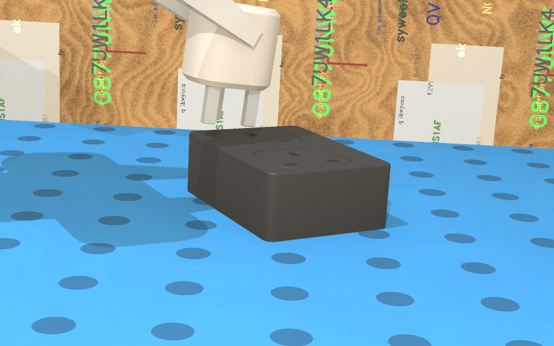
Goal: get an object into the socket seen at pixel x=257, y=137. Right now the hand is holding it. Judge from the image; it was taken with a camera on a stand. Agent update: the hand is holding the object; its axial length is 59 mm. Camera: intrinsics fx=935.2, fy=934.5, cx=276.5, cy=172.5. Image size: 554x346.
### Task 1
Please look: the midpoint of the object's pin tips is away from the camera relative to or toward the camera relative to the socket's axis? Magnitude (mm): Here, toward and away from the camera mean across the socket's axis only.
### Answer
Hard to tell from this view: probably between 3 mm toward and 7 mm away. A closer look or another angle would help.
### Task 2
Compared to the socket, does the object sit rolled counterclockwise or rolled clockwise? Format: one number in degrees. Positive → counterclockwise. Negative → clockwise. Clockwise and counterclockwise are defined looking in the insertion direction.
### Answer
0
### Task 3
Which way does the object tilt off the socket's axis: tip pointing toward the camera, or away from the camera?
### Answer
toward
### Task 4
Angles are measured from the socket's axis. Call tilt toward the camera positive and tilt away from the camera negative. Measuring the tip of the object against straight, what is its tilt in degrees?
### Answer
+3°
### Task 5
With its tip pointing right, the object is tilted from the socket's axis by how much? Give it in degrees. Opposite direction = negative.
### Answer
-6
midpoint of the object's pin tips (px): (219, 121)
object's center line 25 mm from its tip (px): (226, 71)
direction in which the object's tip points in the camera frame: [-0.15, 0.97, 0.19]
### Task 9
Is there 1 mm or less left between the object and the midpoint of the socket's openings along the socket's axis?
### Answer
no
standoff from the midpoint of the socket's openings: 8 mm
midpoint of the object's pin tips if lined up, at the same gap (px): (258, 122)
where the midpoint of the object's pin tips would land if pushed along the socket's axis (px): (219, 136)
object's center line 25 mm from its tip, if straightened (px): (221, 71)
